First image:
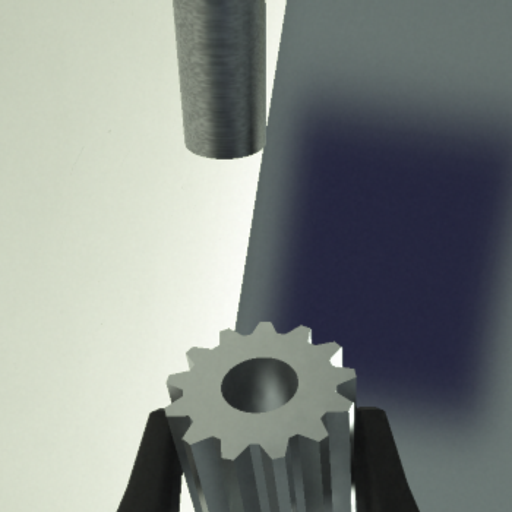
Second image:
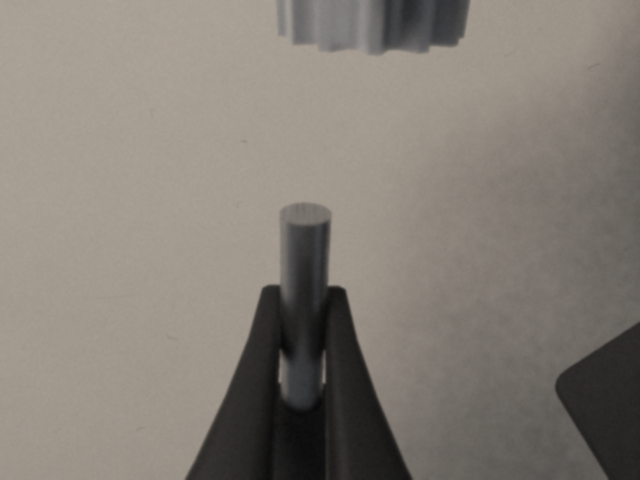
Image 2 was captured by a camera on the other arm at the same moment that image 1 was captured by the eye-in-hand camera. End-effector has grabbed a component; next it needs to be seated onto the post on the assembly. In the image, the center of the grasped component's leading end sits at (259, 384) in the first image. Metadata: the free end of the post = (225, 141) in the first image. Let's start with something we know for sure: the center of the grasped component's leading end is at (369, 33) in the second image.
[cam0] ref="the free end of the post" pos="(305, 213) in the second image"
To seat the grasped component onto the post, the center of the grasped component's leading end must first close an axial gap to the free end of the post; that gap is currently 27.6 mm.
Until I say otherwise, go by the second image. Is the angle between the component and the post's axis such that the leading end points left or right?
Right

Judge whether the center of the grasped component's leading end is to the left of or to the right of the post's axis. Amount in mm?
8 mm right

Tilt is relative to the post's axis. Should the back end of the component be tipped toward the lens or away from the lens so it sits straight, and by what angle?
Away from the lens, 5°

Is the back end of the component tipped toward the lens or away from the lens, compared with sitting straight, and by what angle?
Toward the lens, 5°

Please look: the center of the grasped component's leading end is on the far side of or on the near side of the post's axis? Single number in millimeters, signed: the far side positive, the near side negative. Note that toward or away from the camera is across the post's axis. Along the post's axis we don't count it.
-3
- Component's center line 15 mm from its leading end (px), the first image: (271, 460)
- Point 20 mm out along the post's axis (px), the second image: (308, 87)
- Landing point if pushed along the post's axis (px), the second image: (354, 223)
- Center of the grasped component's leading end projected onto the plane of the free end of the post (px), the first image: (256, 175)

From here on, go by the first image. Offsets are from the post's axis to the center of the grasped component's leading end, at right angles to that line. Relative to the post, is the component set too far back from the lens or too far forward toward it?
Too far forward toward the lens, 8 mm.

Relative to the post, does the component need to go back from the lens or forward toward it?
Back from the lens, 8 mm.
